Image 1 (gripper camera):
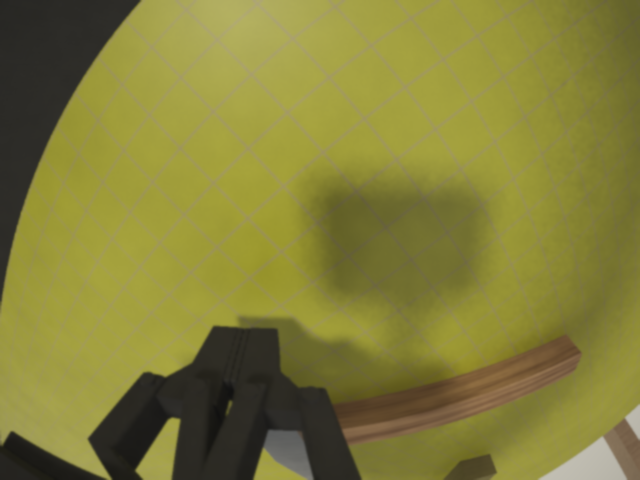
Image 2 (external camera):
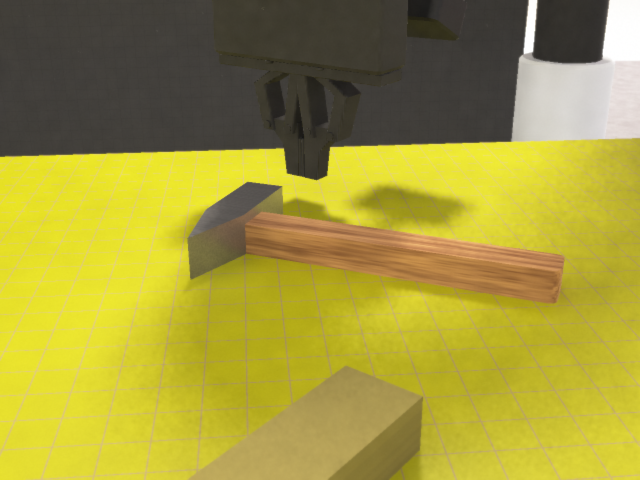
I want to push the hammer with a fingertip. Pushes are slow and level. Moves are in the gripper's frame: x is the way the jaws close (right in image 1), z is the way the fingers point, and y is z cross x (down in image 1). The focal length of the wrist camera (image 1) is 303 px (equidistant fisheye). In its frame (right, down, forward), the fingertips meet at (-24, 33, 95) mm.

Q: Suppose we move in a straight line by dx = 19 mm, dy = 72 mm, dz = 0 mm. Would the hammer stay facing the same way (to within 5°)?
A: Yes
